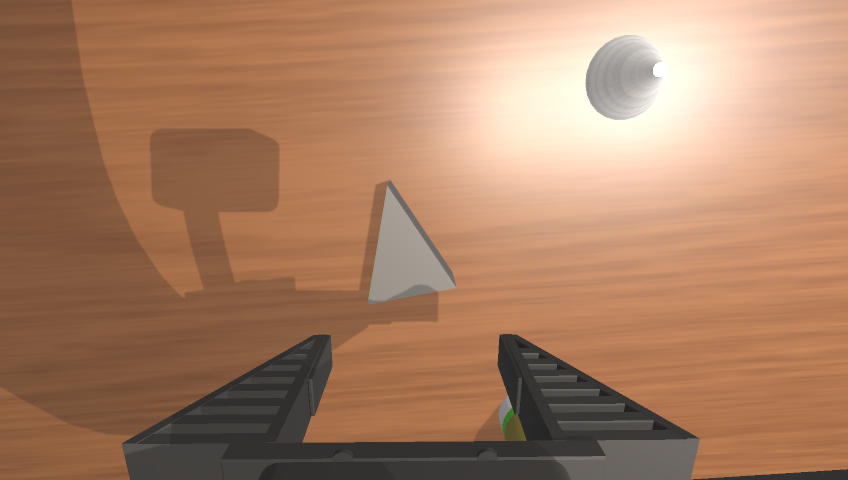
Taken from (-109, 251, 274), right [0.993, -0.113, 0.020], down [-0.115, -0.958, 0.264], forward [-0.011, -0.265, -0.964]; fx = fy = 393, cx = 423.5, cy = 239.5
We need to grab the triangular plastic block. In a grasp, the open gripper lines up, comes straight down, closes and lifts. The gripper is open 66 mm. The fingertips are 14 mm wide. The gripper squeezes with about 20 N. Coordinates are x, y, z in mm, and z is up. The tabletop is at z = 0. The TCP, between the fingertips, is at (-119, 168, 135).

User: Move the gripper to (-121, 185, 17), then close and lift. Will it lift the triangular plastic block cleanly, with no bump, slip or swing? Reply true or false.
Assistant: true
